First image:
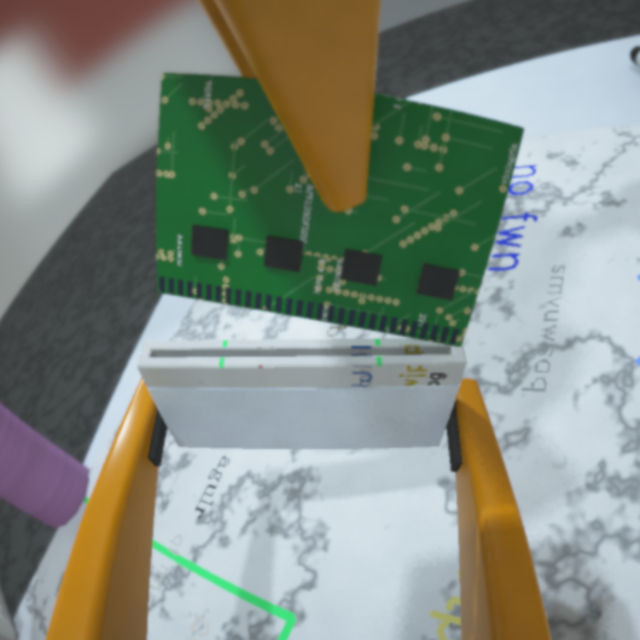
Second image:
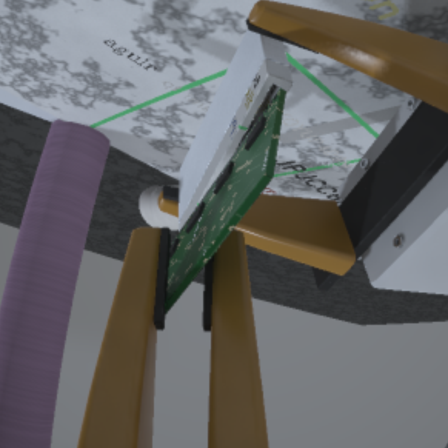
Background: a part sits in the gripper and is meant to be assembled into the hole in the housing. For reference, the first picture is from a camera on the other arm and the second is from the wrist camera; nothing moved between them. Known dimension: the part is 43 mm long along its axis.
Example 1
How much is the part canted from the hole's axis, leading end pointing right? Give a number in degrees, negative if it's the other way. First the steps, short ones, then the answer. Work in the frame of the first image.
Leading end at (306, 317)
20 mm back along its center line: (320, 219)
If it were straight, that would be at (300, 232)
The difference has a component of 21.3 px right
At about 5.92 px/mm, that's 21.3 / 5.92 = 3.6 mm
Its rear end leans asin(3.6 / 20) = 10° that way, so its leading end points left
Answer: -10
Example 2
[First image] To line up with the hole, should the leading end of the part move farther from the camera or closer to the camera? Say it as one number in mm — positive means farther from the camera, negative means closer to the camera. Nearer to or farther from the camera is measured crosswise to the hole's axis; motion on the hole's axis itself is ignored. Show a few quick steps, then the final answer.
The first image: leading end at (306, 317), hole at (297, 351)
The second image: leading end at (219, 179), hole at (228, 172)
Let g be the gap along the axis, d the offset away from the first image's camera, and s the offset to the right in the first image
s ≈ 2.2 mm
In the first image it looks 6.3 mm out along the axis: 0.65 g + 0.76 d - 0.01 s = 6.3
In the second image it looks 1.6 mm out along the axis: 0.69 g - 0.24 d - 0.69 s = 1.6
Solving: g = 5.7 mm, d = 3.4 mm
Answer: -3.4
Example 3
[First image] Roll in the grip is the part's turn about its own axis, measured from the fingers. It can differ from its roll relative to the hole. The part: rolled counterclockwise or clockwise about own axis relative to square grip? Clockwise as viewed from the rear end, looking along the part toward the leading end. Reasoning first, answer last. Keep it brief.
Across its leading end, its midline runs from (163, 292) to (455, 345)
Square in the fingers, that would run from (151, 333) to (431, 306)
So it's rolled about 30° clockwise
Answer: Clockwise
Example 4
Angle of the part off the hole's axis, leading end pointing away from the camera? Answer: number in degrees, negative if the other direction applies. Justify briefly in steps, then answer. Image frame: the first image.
If it were straight, the part would be seen about 44° from end-on
It's seen about 60° from end-on
Its rear end leans 60 - 44 = 16° farther from the camera, so its leading end points closer to the camera
Answer: -16
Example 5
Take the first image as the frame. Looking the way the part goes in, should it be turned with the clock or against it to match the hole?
Against it
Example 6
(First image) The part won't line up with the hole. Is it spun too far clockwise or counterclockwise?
It's spun 8° too far clockwise.
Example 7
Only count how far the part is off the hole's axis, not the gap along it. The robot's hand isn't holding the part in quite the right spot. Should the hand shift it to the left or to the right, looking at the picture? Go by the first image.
It should shift it to the left.
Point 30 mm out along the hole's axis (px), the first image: (286, 224)
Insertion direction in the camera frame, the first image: [0.00, 0.66, 0.75]
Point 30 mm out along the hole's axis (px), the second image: (234, 259)
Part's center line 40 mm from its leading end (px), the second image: (187, 276)
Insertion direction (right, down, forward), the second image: [-0.05, -0.71, 0.70]
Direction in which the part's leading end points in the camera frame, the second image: [0.14, -0.51, 0.85]
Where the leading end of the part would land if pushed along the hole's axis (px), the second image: (218, 164)
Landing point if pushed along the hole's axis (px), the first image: (307, 337)
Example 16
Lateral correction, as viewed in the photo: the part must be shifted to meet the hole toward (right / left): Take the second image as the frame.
Right
